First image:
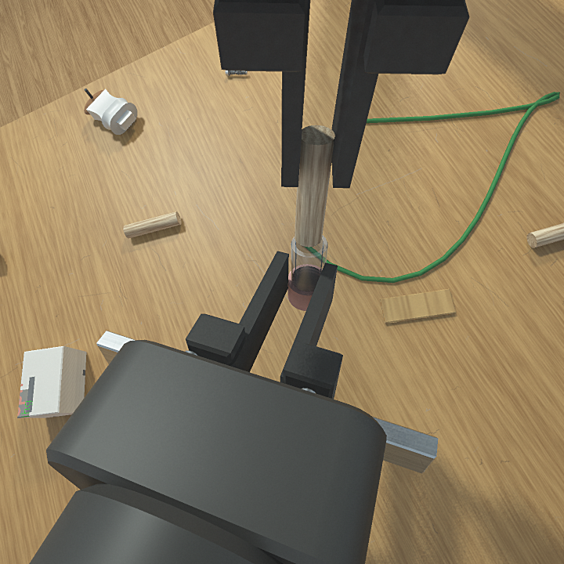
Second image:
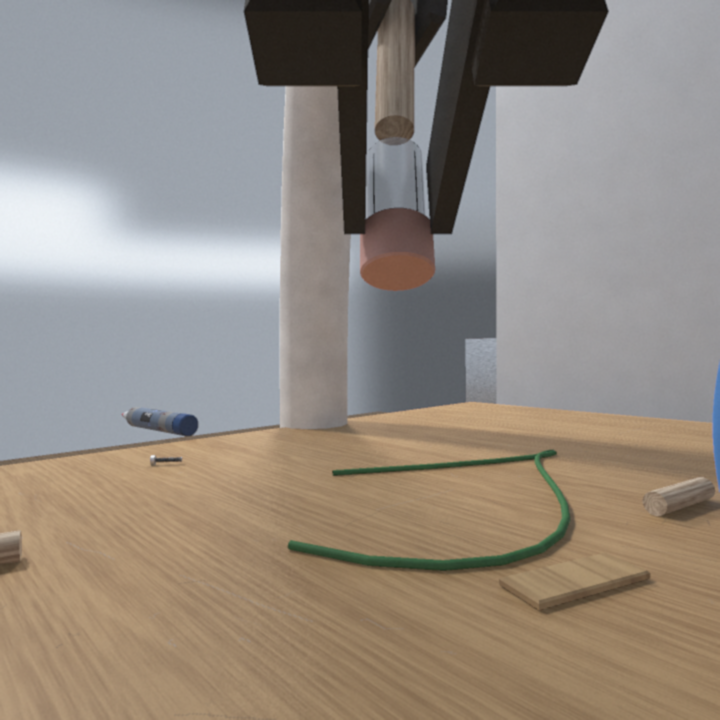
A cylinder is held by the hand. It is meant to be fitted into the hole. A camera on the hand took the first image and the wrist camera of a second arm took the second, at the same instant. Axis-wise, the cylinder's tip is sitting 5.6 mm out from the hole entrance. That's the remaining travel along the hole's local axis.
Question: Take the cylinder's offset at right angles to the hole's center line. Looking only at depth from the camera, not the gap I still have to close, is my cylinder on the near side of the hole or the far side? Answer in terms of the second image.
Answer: It's on the near side.
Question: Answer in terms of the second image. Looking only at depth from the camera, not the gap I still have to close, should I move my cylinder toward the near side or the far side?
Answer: Toward the far side.
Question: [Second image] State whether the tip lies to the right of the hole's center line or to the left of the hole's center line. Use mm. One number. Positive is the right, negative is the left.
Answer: +0.3
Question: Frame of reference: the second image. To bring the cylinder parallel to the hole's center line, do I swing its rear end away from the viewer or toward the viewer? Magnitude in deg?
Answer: 0 degrees
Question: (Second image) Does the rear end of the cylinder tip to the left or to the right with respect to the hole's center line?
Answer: right
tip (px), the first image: (308, 236)
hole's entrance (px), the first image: (309, 243)
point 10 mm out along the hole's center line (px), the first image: (310, 222)
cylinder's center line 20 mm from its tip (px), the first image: (312, 191)
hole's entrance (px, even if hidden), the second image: (394, 156)
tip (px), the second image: (394, 130)
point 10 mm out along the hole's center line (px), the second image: (393, 124)
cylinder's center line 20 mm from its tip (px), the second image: (395, 68)
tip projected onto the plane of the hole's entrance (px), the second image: (395, 149)
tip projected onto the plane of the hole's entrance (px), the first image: (307, 247)
